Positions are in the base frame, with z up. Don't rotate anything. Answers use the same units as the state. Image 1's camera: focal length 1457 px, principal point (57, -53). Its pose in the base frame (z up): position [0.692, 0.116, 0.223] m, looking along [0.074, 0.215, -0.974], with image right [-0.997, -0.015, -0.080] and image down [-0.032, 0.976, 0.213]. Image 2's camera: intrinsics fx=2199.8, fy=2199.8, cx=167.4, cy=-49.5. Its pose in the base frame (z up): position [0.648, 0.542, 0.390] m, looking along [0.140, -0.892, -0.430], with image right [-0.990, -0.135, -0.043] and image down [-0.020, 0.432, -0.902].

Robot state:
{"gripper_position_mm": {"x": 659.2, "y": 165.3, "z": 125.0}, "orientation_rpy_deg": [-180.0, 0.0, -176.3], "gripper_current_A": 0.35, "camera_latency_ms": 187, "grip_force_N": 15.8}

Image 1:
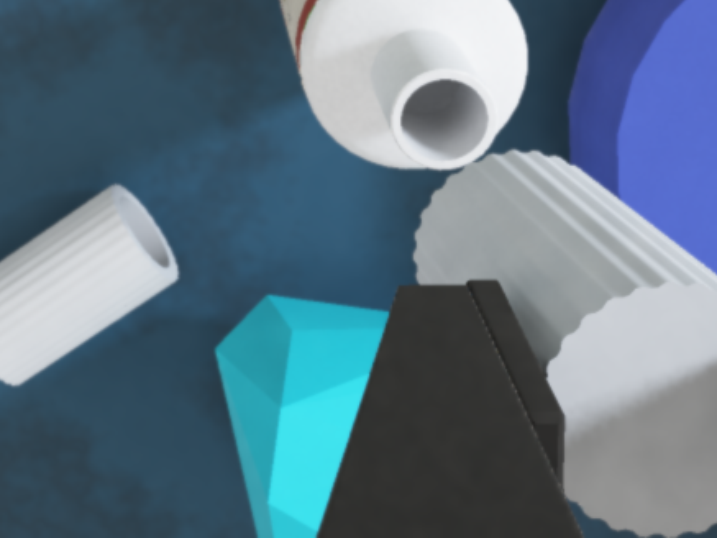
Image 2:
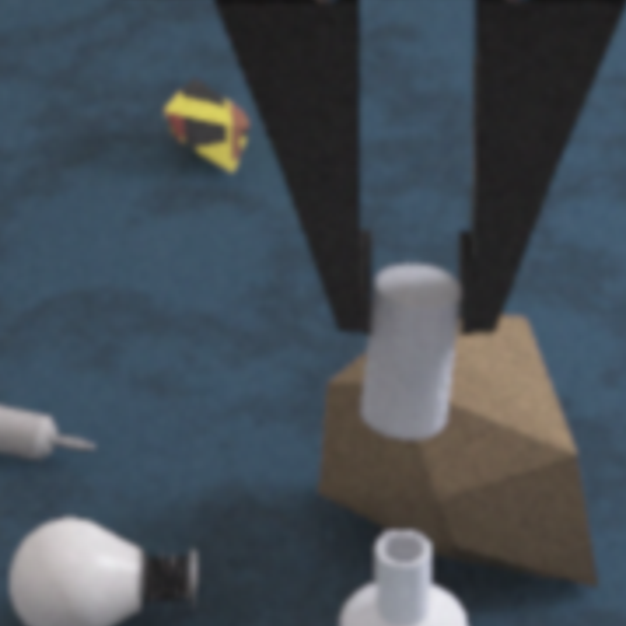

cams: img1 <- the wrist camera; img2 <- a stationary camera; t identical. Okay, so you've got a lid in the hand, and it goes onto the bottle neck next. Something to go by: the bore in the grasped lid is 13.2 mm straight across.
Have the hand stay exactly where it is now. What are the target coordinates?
{"x": 659.2, "y": 165.3, "z": 125.0}
